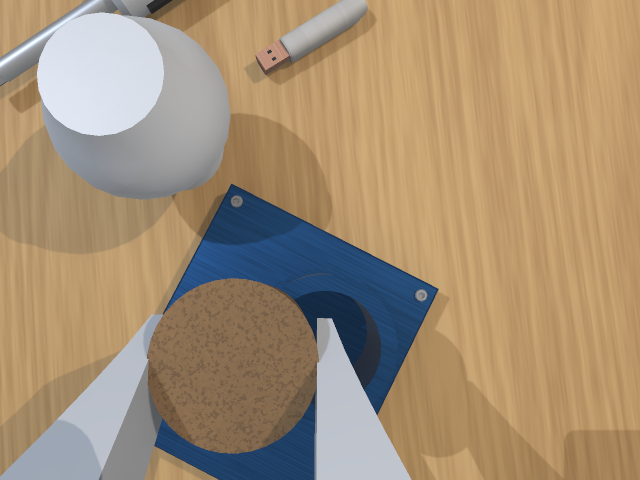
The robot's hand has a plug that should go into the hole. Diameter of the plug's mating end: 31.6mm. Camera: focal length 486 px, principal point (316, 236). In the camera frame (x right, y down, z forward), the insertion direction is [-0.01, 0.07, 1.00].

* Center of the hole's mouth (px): (324, 347)
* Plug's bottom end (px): (254, 338)
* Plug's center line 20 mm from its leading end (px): (243, 351)
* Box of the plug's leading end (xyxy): [199, 283, 309, 395]
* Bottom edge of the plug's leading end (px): (253, 395)
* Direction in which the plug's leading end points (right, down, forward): [-0.01, 0.07, 1.00]
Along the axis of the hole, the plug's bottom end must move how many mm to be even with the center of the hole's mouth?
Can't tell exactly from nearly end-on: probably 7 to 22 mm. A side view would settle it.
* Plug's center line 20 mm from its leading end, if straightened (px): (243, 351)
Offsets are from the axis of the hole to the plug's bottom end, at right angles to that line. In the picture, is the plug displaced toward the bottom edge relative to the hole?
No
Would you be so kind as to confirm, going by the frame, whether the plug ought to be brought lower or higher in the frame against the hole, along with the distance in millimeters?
Lower, 3.9 mm
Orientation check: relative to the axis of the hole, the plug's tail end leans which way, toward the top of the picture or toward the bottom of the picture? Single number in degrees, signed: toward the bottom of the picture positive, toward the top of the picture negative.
0
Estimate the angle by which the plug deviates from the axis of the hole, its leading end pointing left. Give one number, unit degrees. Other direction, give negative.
0
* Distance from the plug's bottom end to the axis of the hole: 19.5 mm
